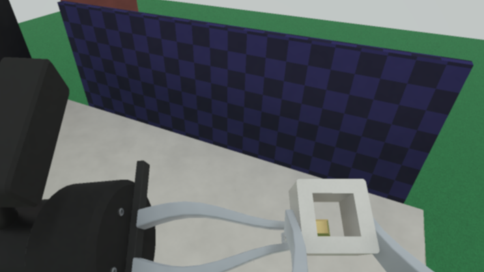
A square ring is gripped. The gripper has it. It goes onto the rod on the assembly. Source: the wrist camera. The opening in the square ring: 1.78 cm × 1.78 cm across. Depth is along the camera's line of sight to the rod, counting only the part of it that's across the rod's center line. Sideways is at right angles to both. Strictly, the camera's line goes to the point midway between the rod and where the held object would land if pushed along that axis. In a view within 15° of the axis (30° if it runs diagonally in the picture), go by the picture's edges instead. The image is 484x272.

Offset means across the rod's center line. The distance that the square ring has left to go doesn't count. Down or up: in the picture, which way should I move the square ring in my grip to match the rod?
down
